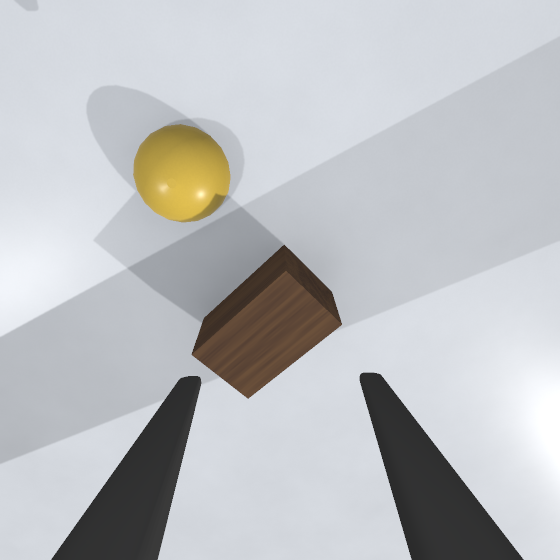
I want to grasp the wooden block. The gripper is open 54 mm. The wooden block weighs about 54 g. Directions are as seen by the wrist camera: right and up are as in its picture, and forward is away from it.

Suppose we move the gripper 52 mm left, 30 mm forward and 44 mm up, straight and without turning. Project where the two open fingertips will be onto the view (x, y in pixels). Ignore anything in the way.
(92, 257) and (221, 254)

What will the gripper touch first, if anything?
Nothing

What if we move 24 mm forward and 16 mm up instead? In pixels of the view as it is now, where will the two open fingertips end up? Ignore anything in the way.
(213, 325) and (347, 322)

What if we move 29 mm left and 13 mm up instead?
(115, 341) and (273, 338)

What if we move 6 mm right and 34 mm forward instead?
(231, 360) and (357, 357)

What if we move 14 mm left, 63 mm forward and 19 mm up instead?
(199, 310) and (306, 308)

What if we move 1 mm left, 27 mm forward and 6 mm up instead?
(212, 349) and (344, 347)

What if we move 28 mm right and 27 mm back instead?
(284, 407) and (484, 403)
